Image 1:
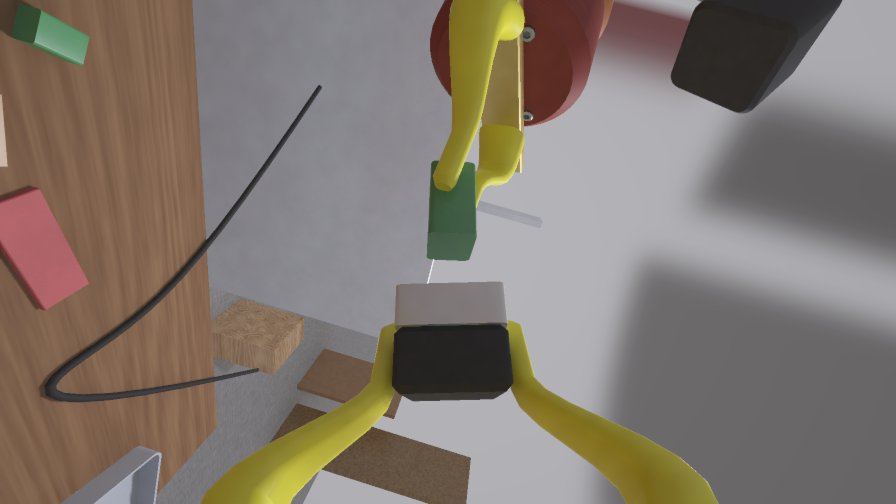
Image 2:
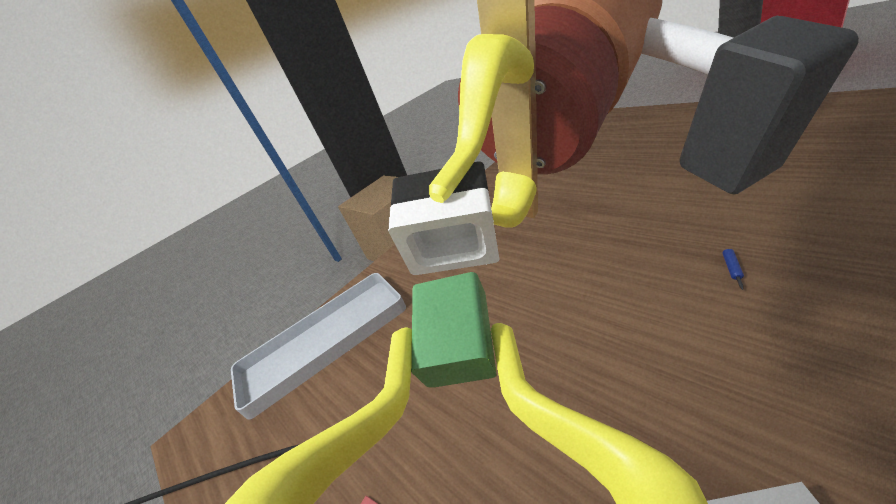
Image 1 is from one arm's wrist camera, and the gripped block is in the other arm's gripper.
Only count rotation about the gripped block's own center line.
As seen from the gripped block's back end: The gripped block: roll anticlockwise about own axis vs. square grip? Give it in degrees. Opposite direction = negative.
16
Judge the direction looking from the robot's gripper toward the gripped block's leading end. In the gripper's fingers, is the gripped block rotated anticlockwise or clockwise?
anticlockwise
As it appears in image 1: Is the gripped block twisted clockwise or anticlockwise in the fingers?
clockwise
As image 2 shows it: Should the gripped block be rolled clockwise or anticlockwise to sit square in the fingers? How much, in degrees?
clockwise, 16°
